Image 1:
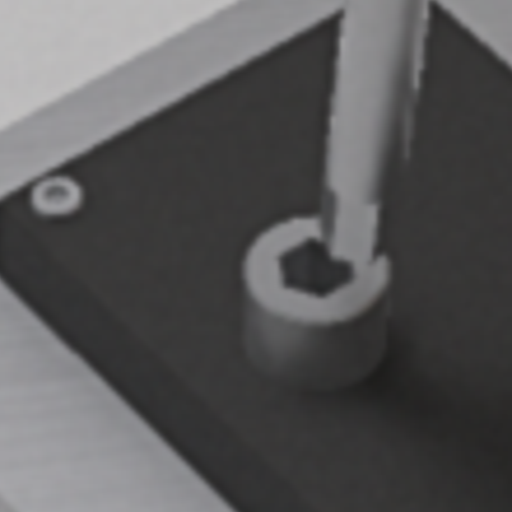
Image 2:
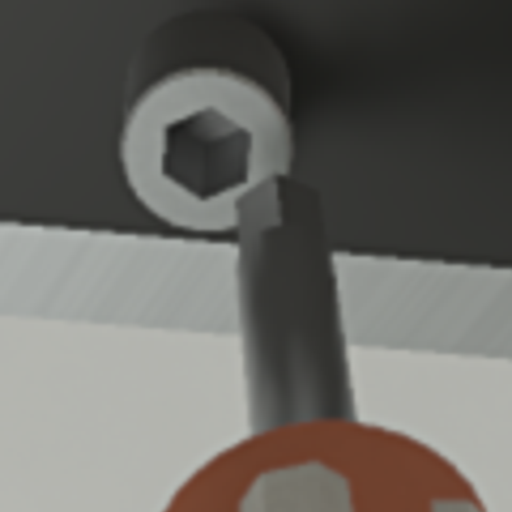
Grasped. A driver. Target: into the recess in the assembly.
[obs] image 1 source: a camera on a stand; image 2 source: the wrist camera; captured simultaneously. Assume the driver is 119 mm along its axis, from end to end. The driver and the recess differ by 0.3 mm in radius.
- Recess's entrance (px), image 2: (206, 154)

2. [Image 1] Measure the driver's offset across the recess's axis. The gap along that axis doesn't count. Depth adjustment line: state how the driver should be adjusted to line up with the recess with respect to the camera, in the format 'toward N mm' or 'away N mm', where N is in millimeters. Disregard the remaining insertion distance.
away 4.9 mm
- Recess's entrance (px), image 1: (316, 267)
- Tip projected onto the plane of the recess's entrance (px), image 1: (355, 301)
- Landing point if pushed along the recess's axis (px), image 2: (277, 158)
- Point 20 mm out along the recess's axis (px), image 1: (318, 139)

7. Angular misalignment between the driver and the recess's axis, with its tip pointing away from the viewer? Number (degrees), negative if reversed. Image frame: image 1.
+0.1

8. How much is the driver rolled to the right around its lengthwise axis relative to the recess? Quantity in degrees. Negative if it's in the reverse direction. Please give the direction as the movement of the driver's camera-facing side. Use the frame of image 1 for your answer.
+10.3

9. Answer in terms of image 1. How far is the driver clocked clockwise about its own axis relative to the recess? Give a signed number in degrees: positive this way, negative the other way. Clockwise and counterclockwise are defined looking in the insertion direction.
-10.3
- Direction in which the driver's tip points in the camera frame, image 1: [-0.10, 0.76, 0.64]
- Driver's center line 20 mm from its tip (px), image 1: (373, 108)
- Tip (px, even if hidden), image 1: (357, 239)
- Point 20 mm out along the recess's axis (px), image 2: (203, 274)

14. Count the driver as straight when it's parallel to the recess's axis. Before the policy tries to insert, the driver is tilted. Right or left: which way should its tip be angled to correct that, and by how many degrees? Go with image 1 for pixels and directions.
Right, 4.1 degrees
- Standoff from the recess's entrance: 9.8 mm
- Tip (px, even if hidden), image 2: (278, 215)

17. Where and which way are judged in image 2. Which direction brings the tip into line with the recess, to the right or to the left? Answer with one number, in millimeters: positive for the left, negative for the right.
+6.6

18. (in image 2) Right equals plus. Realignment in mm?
-6.6 mm
